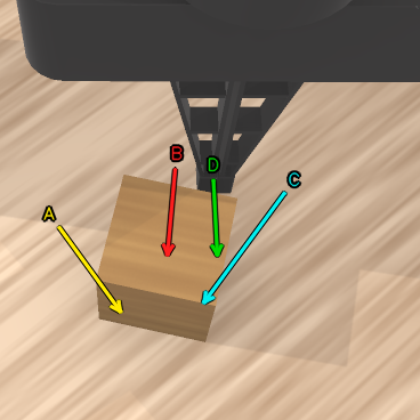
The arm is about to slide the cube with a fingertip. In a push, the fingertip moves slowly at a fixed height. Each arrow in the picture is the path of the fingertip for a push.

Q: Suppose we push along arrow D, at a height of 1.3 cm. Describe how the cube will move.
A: It slides, and turns clockwise by about 20° (seen from above).
